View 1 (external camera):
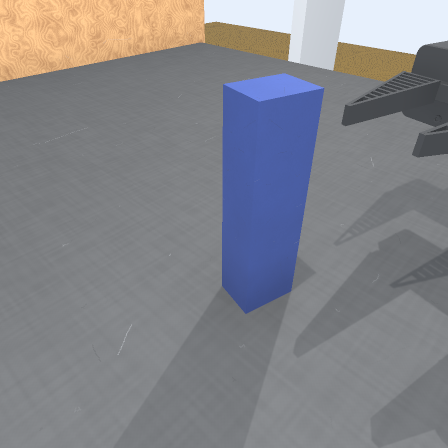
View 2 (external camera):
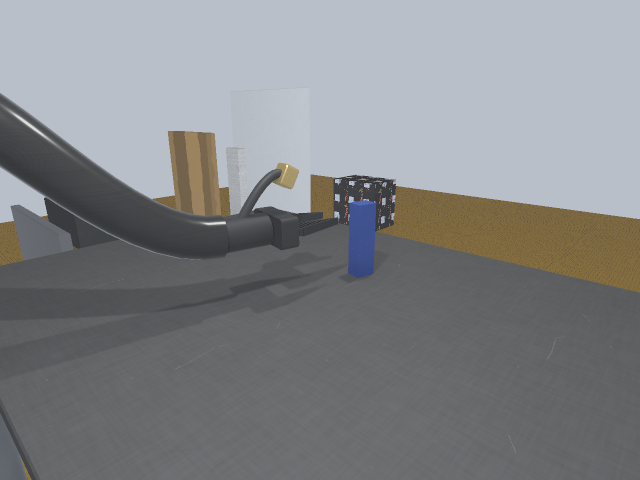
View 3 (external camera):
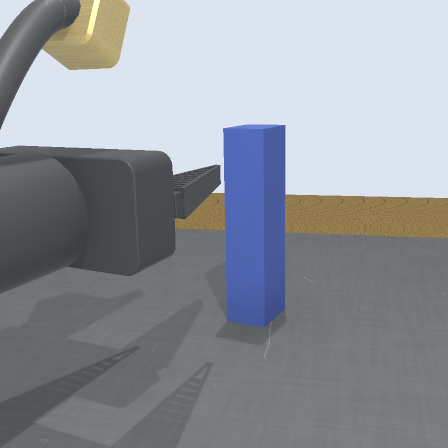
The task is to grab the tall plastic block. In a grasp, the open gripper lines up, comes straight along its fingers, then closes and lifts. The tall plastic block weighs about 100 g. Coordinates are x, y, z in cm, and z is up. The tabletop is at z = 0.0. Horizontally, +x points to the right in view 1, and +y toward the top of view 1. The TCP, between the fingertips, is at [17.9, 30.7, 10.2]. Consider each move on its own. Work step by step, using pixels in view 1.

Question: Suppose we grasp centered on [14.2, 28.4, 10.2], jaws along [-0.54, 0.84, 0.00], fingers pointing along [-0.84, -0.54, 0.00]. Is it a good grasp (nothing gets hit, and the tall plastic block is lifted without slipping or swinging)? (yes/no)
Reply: Open fingertips: [282, 134] and [346, 168]
Their height above the table: 10.2 cm
Way in: a finger hits the tall plastic block at [296, 116].
Answer: no

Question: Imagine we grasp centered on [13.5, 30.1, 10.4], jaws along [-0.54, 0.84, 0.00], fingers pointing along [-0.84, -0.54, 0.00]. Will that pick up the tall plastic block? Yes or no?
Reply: Open fingertips: [263, 116] and [320, 145]
Their height above the table: 10.4 cm
Way in: clear.
The fingers overlap it by 0.8 cm from their tips.
Width at the pads: 2.6 cm
Once gripped, the pads press on it head-on.
Weight: about 100 g
Center of mass: [263, 206]
The pads can hold that.
Answer: Yes

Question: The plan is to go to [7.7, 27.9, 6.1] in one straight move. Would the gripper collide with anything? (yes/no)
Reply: Path of the gripper's tip: [379, 129] to [169, 229]
Height above the table: 10.2 cm to 6.1 cm
After 3.7 cm, a finger hits the tall plastic block at [280, 135].
Answer: yes

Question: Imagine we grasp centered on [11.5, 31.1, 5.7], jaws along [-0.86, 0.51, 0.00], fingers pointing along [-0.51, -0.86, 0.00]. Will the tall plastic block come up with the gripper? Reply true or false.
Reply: Open fingertips: [213, 192] and [275, 212]
Their height above the table: 5.7 cm
Way in: a finger hits the tall plastic block at [284, 195].
Answer: false

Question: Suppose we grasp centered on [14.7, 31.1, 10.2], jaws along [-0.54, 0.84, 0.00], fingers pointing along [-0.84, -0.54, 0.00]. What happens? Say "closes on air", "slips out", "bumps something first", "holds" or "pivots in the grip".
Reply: Open fingertips: [285, 113] and [342, 140]
Their height above the table: 10.2 cm
Way in: clear.
Between the pads: nothing. They close 0.8 cm short of it.
Answer: closes on air

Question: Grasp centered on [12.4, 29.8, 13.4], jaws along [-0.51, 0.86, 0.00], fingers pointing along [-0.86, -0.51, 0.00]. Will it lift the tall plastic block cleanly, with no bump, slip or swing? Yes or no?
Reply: Open fingertips: [245, 54] and [303, 76]
Their height above the table: 13.4 cm
Way in: clear.
Between the pads: nothing. They close 0.4 cm to the side of it.
Answer: No
